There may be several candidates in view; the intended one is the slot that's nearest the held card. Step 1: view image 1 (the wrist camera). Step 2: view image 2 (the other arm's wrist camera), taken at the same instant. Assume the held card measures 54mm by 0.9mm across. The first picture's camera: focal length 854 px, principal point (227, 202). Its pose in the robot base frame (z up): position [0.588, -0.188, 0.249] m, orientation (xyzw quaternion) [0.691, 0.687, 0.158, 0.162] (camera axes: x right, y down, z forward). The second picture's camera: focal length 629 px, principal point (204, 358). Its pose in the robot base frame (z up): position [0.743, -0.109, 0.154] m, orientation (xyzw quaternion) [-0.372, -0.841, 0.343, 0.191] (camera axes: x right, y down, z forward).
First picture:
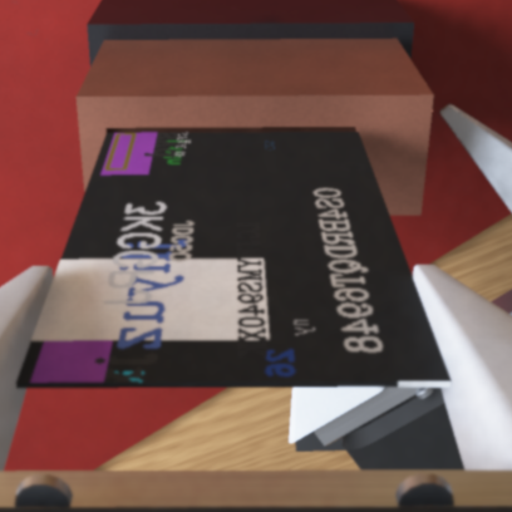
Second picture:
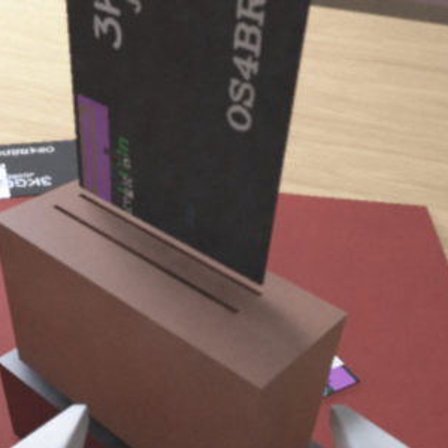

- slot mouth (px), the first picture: (231, 130)
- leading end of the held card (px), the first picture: (232, 133)
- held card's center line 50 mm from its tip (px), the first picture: (232, 245)
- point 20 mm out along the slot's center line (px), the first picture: (231, 167)
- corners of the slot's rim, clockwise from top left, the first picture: (109, 127), (353, 126), (353, 132), (110, 134)
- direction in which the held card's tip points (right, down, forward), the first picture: [0.00, -0.43, 0.90]
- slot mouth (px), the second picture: (162, 240)
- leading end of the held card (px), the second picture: (163, 232)
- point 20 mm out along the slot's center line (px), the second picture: (164, 155)
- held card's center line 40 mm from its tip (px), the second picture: (169, 34)
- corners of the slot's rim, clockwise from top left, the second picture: (79, 196), (84, 194), (259, 291), (255, 295)
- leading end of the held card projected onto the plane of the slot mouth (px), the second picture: (163, 240)
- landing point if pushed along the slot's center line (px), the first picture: (232, 130)
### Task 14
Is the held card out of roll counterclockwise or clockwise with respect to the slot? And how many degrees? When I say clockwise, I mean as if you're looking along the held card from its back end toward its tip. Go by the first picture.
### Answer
0°
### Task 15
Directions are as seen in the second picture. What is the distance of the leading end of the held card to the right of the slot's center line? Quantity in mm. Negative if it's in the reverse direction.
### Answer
0.2
